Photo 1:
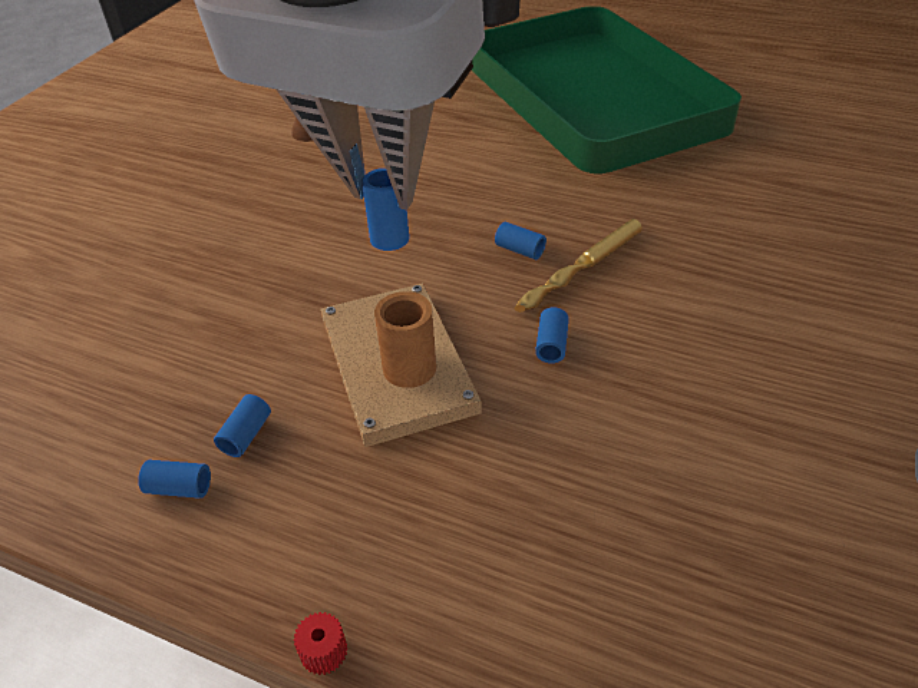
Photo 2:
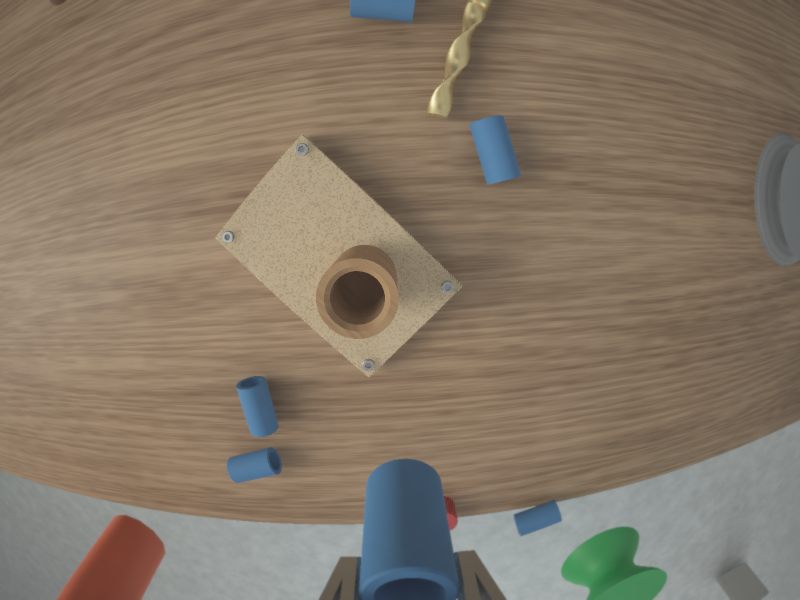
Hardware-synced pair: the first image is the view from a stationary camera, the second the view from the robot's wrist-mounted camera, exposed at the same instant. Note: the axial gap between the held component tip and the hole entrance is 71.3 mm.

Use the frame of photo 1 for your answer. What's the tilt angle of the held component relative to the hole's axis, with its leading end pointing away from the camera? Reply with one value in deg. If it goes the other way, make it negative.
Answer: 0
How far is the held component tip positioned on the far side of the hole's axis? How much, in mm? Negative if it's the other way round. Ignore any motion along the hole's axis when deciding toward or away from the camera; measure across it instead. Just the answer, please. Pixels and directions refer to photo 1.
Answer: -30.8
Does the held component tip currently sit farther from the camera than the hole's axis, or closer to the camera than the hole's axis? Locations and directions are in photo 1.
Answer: closer
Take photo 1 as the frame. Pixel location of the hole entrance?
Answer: [403, 310]
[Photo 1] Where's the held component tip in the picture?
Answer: [389, 238]
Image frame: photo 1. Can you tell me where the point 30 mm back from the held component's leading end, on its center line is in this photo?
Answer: [382, 180]
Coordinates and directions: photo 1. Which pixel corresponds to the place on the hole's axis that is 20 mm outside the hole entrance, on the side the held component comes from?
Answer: [399, 281]
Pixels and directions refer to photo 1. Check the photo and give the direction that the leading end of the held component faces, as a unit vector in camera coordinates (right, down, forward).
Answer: [0.03, 0.71, 0.71]
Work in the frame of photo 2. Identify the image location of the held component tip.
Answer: [404, 487]
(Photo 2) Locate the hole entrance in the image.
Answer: [356, 299]
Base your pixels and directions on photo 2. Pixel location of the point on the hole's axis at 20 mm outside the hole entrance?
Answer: [351, 314]
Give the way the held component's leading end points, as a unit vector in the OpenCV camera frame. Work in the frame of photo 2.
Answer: [-0.02, -0.25, 0.97]
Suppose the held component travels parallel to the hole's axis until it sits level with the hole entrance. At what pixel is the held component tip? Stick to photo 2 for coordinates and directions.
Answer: [398, 365]
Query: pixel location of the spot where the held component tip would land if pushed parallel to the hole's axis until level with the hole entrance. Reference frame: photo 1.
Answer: [403, 351]
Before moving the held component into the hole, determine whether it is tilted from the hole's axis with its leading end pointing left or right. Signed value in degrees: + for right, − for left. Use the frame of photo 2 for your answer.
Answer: 0
